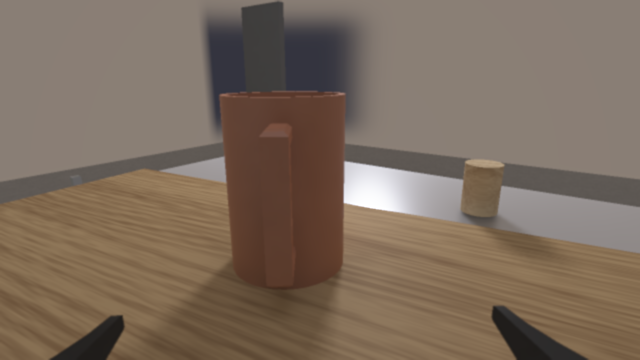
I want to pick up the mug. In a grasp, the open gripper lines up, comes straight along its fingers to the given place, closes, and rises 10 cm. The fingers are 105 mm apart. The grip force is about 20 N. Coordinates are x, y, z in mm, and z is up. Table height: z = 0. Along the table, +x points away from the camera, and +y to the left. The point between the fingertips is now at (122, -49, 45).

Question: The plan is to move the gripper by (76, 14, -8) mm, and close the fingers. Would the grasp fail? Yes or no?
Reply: No
